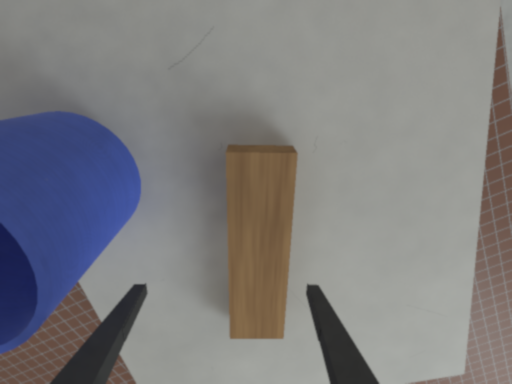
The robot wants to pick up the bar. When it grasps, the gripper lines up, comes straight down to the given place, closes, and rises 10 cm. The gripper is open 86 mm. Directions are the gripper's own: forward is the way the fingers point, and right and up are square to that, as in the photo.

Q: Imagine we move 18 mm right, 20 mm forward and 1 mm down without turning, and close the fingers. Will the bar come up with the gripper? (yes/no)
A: no

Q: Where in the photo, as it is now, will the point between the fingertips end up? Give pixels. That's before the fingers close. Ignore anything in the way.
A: (259, 267)

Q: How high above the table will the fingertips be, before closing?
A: 24 mm

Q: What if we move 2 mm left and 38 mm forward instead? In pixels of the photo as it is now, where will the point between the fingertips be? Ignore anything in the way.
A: (228, 249)

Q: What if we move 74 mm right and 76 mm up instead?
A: (391, 154)
